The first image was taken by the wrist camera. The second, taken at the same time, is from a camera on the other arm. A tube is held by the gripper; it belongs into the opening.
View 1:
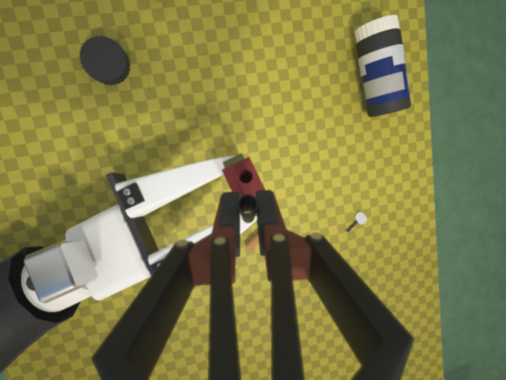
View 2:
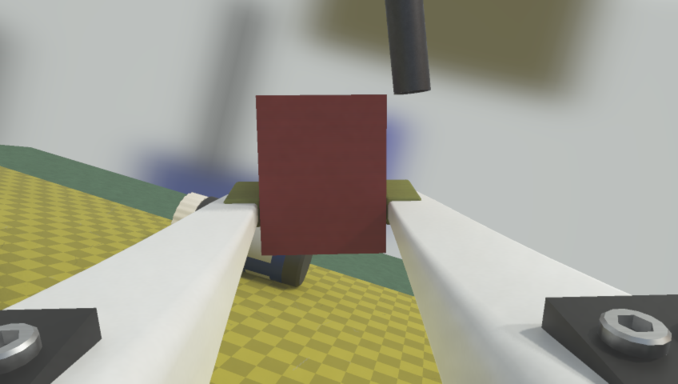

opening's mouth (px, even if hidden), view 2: (306, 97)
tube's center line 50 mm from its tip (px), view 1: (248, 209)
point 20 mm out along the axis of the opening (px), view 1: (245, 172)
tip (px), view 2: (412, 92)
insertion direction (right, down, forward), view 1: [-0.02, 0.07, 1.00]

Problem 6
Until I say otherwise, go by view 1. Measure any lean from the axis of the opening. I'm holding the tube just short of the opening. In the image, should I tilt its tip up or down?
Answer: Up

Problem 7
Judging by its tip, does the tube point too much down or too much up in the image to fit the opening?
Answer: down
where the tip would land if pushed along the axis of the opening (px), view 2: (412, 94)

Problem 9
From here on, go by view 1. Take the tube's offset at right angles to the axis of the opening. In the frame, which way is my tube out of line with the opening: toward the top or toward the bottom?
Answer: bottom
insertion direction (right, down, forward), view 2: [0.01, 0.99, 0.15]
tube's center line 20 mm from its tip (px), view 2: (404, 10)
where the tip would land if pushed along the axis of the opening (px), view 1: (248, 216)
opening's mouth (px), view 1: (245, 176)
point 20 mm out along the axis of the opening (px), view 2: (305, 21)
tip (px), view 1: (248, 216)
